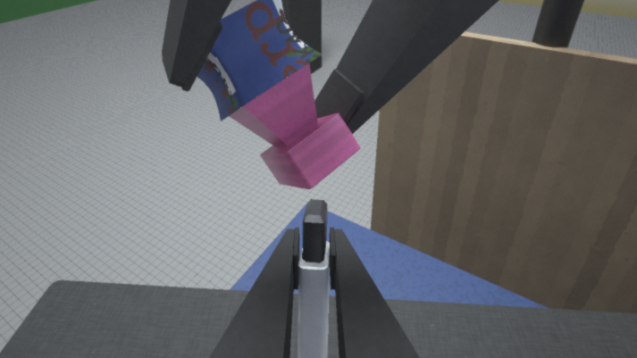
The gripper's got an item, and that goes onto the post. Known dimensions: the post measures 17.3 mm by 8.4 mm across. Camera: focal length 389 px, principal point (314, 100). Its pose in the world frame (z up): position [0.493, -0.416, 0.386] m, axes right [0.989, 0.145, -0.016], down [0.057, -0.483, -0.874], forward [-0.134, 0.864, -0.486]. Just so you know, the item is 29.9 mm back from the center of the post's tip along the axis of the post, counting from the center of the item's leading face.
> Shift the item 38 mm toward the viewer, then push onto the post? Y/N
No. That move goes the wrong way. Swing the item's rear end 34° to the right and 4° toward the viewer, pivoting on its leading end. Turn it 32° clockwise, as seen from its rear end. Move the item 38 mm away from the viewer. Then push it straight on.
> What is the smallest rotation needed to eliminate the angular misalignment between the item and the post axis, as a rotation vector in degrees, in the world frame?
[-1, 32, -11]
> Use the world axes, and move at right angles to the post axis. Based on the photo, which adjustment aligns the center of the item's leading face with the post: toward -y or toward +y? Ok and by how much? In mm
+y, 35 mm
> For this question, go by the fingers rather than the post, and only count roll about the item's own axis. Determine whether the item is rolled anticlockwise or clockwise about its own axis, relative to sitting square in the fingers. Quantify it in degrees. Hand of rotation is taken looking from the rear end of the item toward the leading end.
clockwise, 27°
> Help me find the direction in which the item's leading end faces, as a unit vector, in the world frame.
[0.58, -0.25, -0.78]
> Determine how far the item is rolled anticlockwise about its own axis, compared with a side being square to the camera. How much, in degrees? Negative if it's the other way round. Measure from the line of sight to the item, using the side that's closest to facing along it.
17
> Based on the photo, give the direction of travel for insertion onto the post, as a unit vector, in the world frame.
[0.02, -0.32, -0.95]
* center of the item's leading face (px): (317, 167)
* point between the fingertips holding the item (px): (258, 104)
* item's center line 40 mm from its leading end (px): (236, 45)
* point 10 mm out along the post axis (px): (316, 182)
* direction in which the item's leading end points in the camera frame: [0.55, 0.83, 0.08]
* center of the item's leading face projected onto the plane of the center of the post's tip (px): (315, 265)
